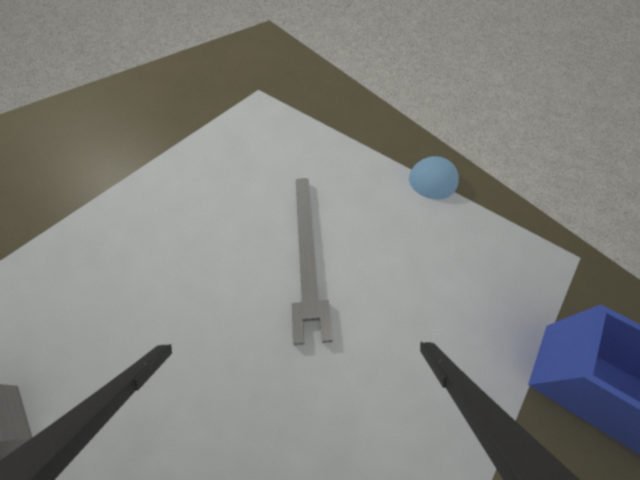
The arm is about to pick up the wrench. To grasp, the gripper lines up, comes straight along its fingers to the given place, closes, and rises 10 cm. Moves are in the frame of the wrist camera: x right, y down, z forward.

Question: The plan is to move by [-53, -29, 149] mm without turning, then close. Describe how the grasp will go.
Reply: A finger hits the wrench on the way in.

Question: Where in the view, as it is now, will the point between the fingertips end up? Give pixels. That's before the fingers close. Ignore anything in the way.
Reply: [250, 253]

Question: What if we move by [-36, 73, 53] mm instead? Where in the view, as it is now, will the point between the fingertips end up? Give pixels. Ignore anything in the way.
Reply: [240, 441]

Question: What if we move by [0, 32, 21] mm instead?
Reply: [299, 401]

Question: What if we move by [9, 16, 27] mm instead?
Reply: [318, 360]

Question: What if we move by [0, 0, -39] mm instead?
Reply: [283, 403]
